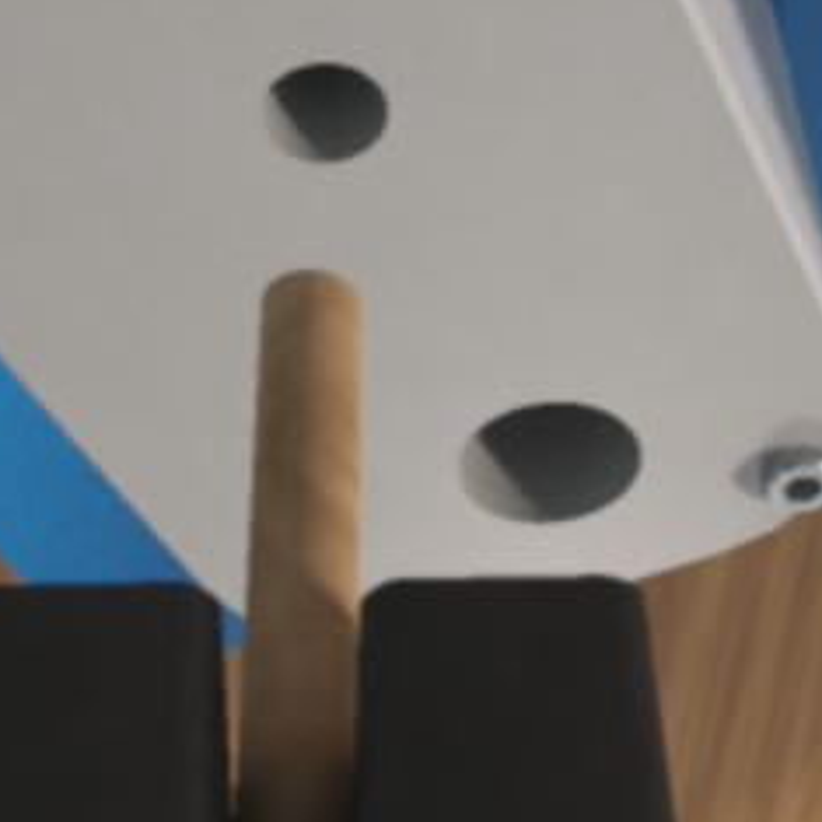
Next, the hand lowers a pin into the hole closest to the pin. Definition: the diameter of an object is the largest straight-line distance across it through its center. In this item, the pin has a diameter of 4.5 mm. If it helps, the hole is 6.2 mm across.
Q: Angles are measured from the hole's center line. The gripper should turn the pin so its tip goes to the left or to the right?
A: So the tip goes to the left.
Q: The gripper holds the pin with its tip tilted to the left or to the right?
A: The tip is tilted to the right.
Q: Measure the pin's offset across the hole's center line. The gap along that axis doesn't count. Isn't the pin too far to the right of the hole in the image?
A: No
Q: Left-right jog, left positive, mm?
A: -0.9 mm
